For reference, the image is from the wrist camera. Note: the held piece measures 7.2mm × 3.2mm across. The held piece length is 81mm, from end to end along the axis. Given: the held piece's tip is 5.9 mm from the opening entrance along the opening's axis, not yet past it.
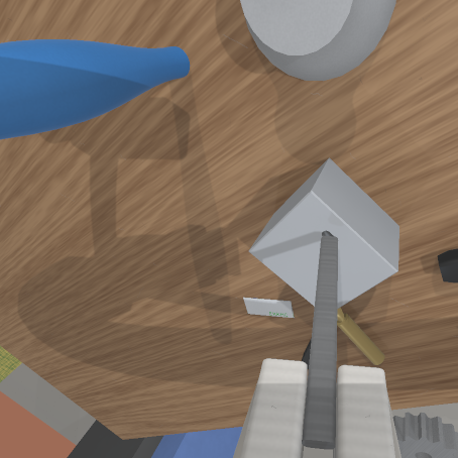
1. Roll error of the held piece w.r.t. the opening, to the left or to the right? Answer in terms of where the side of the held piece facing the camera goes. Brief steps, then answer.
Across its leading end, its midline runs from (321, 239) to (338, 239)
Matched to the opening, that would run from (323, 234) to (335, 244)
So it's rolled about 41° to the left
So: left
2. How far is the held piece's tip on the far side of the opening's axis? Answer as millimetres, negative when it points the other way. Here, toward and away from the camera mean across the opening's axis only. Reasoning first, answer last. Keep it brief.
Leading end at (329, 239), opening at (329, 237)
Gap along the axis ≈ 5.9 mm
Pushed straight in, it lands at (332, 232)
Its miss has a component of 6.1 px nearer to the camera
Scale that way ≈ 1.93 px/mm
Offset = 6.1 / 1.93 = 3.2 mm
So: -3.2
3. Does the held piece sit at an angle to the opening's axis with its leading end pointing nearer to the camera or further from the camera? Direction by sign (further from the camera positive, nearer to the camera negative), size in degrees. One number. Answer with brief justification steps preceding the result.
If it were straight, the held piece would be seen about 34° from end-on
It's seen about 32° from end-on
Its tail end leans 34 - 32 = 2° nearer to the camera, so its leading end points further from the camera
So: 2
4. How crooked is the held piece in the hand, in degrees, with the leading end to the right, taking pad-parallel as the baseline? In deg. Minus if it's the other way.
0
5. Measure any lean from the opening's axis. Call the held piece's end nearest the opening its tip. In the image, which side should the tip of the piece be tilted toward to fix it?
Right
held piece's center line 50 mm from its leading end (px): (324, 331)
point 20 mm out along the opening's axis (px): (320, 265)
